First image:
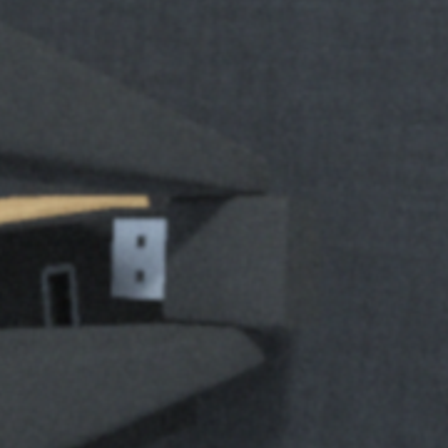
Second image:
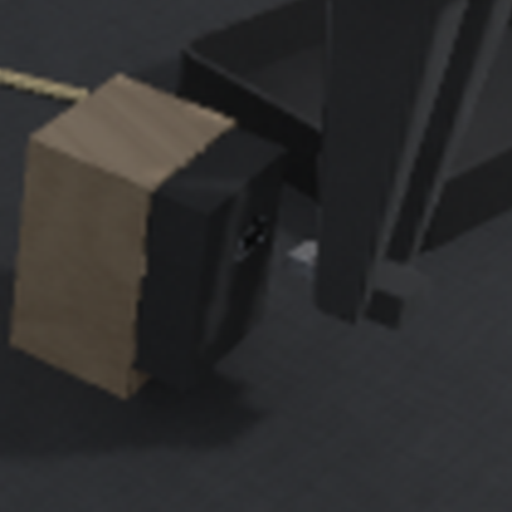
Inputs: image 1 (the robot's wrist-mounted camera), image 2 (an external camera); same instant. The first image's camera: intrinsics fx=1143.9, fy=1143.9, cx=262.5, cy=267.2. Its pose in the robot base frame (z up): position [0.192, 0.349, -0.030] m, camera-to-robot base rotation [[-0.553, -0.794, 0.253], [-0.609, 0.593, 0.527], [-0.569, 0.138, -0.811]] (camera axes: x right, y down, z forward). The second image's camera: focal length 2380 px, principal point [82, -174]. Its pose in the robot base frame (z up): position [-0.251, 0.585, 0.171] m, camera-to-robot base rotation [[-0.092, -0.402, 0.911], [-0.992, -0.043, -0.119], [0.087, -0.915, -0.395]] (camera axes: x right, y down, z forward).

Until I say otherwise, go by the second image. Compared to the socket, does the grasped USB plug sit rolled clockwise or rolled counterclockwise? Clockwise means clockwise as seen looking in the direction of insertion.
clockwise

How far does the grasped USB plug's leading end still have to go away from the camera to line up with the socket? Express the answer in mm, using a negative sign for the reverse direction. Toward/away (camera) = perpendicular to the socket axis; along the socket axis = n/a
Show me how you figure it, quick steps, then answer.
The second image: leading end at [296, 254], socket at [252, 238]
The first image: leading end at [122, 258], socket at [61, 311]
Let g be the gap along the axis, d the offset away from the second image's camera, and s the offset downward in the second image
s ≈ -0.6 mm
In the second image it looks 11.9 mm out along the axis: 0.93 g + 0.36 d = 11.9
In the first image it looks -8.8 mm across the axis (down is positive): -0.92 d + 0.38 s = -8.8
Solving: g = 9.2 mm, d = 9.3 mm
=> -9.3
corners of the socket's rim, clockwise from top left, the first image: [46, 274], [69, 270], [75, 347], [53, 353]
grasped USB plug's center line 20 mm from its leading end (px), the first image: [225, 261]
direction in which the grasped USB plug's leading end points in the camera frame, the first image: [-0.82, -0.03, 0.57]
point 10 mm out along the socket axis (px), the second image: [286, 252]
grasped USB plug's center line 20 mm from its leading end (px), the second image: [367, 283]
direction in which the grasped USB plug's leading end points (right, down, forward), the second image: [-0.84, -0.28, 0.47]
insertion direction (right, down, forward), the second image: [-0.84, -0.28, 0.47]
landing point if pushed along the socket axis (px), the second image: [265, 240]
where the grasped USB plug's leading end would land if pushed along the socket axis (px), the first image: [78, 256]
